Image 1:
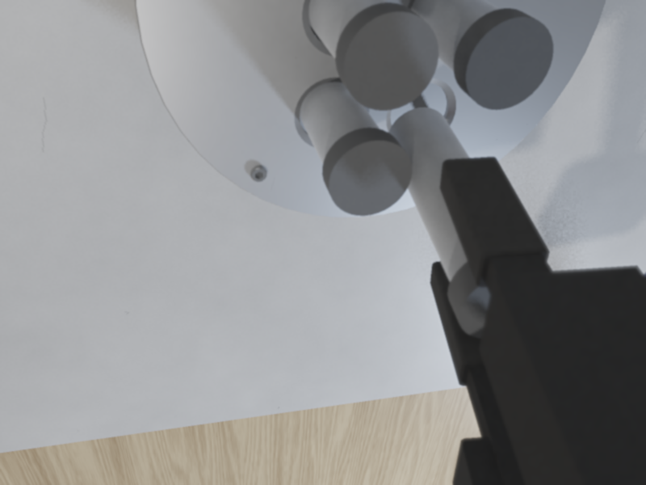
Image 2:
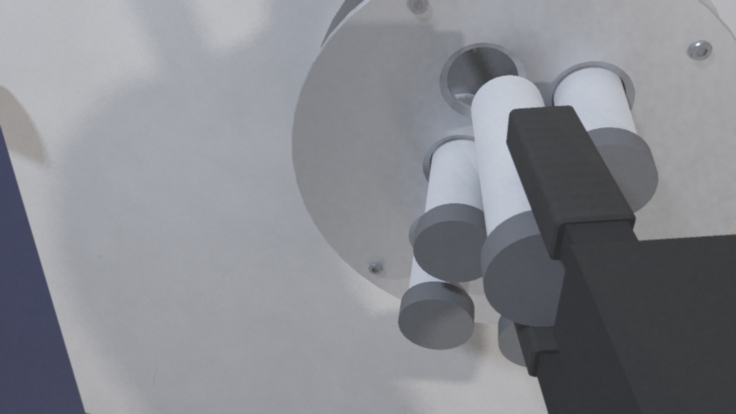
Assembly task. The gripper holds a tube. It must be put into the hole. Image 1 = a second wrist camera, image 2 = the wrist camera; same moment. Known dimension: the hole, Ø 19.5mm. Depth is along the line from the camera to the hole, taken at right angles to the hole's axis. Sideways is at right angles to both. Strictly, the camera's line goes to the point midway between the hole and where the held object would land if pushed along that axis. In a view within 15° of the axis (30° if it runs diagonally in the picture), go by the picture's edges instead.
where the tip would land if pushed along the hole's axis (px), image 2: (505, 84)
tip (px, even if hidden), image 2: (506, 106)
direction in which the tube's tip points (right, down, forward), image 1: [-0.16, -0.67, 0.73]
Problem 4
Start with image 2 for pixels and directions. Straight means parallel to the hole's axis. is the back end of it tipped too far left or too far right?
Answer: right
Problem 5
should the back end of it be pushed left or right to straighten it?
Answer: left
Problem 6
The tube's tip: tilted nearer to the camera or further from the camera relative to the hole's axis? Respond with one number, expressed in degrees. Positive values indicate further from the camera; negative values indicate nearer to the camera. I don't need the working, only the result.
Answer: 4
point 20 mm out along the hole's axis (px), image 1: (447, 143)
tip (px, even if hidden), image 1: (416, 133)
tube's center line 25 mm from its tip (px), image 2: (517, 155)
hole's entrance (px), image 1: (421, 114)
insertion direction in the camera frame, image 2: [0.15, -0.63, 0.76]
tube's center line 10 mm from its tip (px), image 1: (426, 151)
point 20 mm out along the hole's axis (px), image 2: (480, 120)
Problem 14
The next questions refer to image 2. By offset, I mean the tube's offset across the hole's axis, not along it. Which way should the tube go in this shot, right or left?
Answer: It should go left.
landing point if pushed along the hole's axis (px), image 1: (402, 116)
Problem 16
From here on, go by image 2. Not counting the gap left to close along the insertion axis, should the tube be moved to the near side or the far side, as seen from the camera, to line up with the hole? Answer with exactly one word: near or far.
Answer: near
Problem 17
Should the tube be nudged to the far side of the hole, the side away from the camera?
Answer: No
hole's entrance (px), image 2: (482, 82)
